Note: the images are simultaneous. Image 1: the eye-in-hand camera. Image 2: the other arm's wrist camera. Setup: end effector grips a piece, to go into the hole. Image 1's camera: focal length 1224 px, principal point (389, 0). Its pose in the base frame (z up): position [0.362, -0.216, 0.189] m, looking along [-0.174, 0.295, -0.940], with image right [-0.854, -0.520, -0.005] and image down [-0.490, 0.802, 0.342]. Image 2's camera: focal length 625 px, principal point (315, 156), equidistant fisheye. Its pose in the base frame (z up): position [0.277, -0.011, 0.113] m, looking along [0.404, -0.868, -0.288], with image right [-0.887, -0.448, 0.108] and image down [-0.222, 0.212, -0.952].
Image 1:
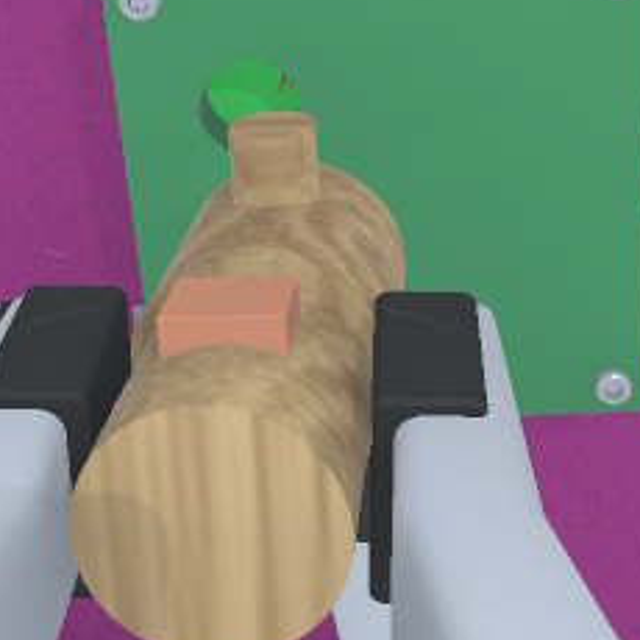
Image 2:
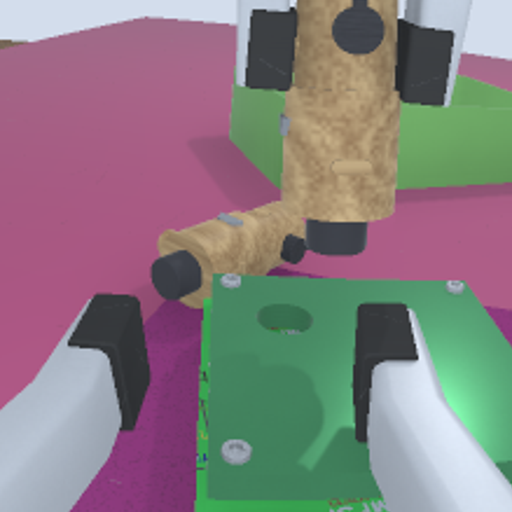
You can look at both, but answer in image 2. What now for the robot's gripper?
Tilt the piece's back end 4 degrees to the right and 7 degrees nearer to the camera, pivoting on its leading end. Shift the piece 11 mm to the left and 5 mm further from the camera. Then push it straight in.
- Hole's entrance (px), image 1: (249, 108)
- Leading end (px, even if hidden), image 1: (306, 230)
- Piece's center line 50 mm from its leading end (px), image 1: (237, 451)
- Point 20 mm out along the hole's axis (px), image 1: (232, 173)
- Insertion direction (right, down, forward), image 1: [0.00, -0.34, 0.94]
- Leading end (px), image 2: (335, 247)
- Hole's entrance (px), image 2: (284, 318)
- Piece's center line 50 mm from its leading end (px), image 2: (345, 36)
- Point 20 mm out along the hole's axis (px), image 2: (291, 251)
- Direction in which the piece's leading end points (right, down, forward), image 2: [-0.04, 0.99, 0.17]
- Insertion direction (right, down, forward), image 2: [-0.11, 0.95, 0.29]
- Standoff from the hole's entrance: 25 mm
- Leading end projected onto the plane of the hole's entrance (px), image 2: (323, 332)
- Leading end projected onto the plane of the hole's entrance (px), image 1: (317, 145)

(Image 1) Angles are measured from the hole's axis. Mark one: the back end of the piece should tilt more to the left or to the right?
right

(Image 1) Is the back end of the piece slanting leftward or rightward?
It slants leftward.
